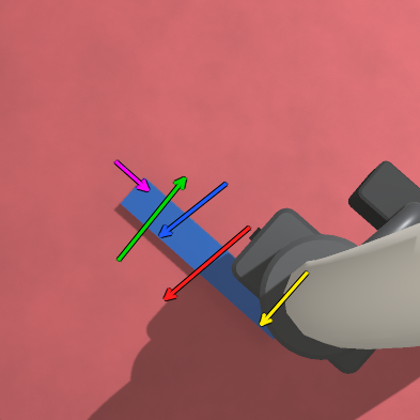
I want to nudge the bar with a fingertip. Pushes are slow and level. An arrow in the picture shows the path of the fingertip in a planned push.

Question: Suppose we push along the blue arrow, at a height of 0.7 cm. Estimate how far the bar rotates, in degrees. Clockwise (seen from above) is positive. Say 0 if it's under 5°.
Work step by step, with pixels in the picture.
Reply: The push goes from (225, 184) to (161, 235).
In the picture, it goes mostly left.
The center of mass is at (209, 257).
The push's line passes above the center of mass.
Pushing left, above the center of mass, turns it counterclockwise.
Answer: -24
